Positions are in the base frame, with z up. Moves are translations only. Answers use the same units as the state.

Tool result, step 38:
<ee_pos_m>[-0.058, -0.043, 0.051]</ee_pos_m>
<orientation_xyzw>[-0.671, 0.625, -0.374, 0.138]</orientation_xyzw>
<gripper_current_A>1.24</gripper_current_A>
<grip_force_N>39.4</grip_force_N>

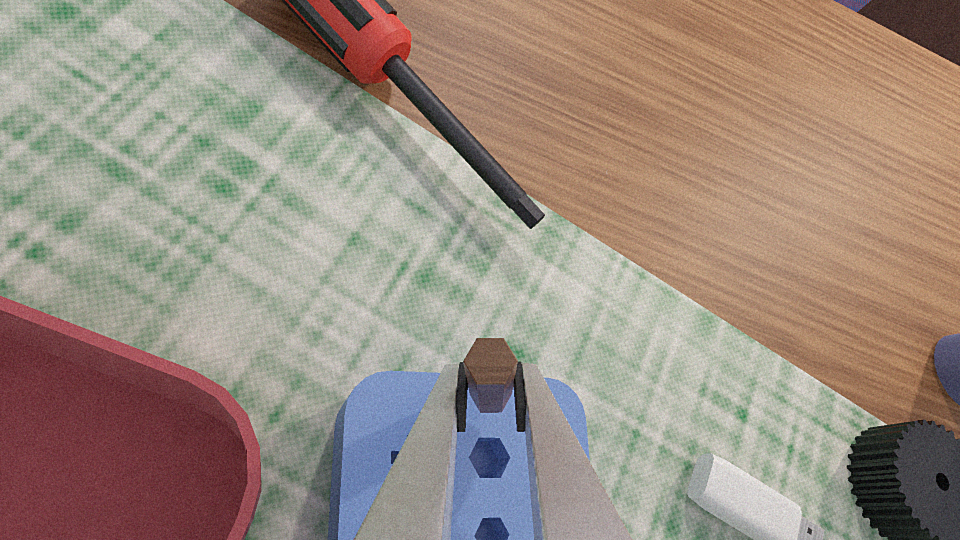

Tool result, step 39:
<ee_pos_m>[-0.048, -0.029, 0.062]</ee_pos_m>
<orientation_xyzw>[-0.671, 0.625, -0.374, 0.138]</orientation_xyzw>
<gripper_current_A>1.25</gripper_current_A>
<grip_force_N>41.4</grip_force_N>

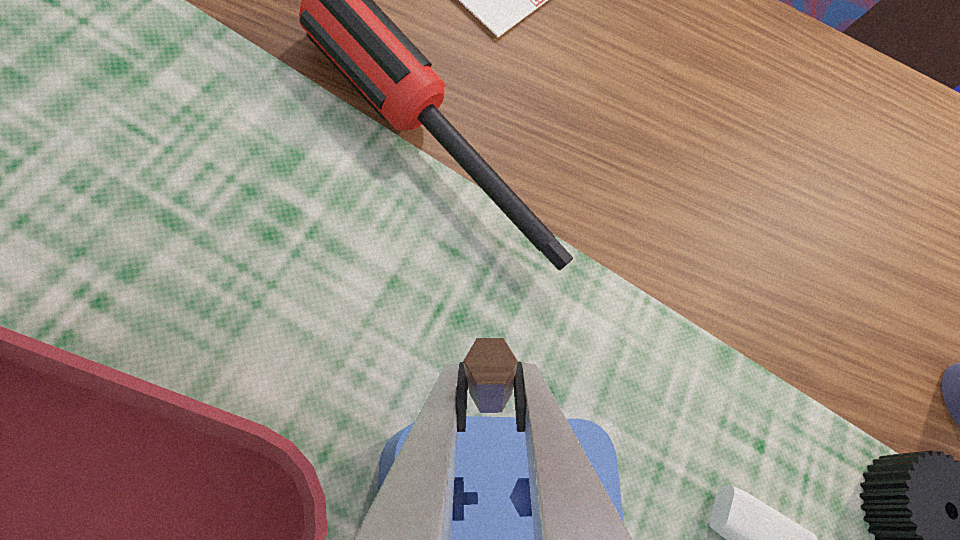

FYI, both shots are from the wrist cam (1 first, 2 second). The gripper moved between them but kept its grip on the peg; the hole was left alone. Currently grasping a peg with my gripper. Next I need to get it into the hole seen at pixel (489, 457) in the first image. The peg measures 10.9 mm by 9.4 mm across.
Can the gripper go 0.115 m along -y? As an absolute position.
[-0.048, -0.144, 0.062]
